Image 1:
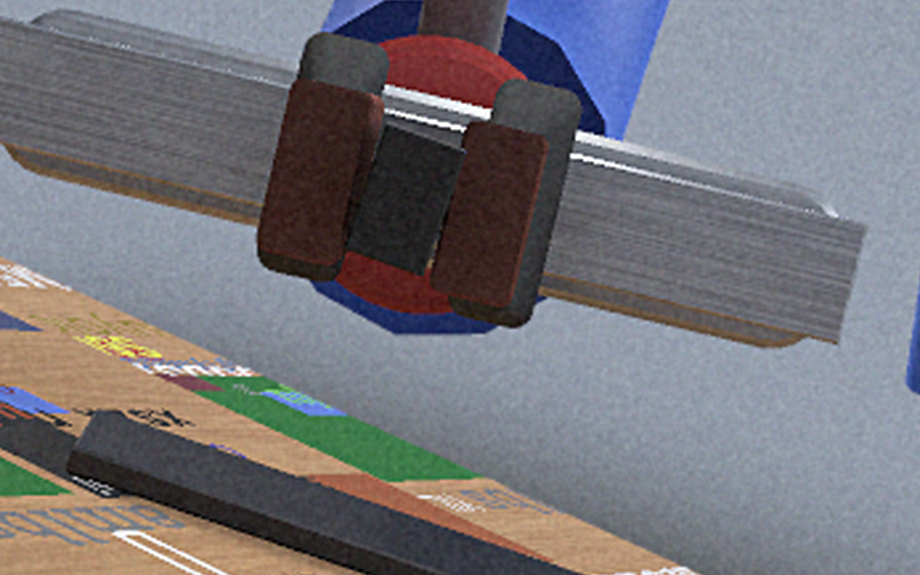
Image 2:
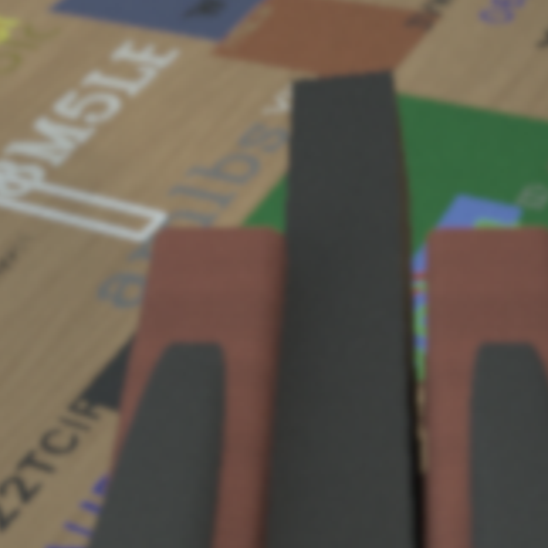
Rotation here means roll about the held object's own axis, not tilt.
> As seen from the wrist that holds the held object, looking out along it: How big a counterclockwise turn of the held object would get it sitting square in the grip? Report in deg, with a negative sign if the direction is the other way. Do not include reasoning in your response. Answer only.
-6
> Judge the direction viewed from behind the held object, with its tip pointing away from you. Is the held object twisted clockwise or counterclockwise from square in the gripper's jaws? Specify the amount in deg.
Counterclockwise, 6 degrees
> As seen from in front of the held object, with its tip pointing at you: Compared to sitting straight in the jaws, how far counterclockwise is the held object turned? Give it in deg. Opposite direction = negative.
-6
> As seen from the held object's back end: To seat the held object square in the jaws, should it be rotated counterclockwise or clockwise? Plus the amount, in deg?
Clockwise, 6 degrees
